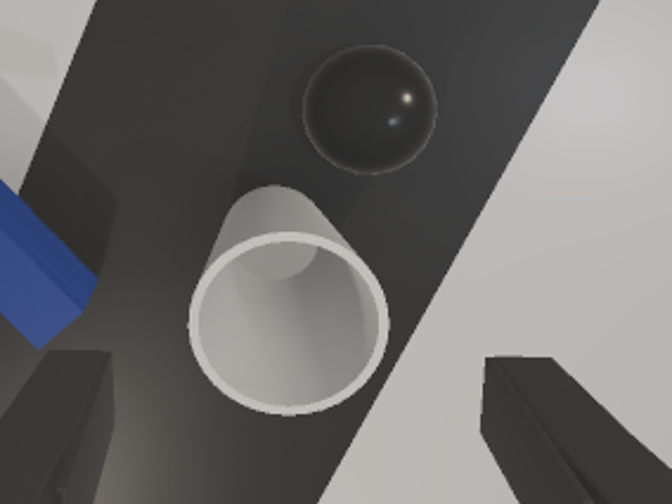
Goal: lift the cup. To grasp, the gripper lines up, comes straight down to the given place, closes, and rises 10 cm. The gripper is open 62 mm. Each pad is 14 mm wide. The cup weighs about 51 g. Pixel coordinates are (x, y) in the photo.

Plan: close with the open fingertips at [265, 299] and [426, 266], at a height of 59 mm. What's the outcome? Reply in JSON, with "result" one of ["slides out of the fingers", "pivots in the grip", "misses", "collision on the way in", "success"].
{"result": "success"}
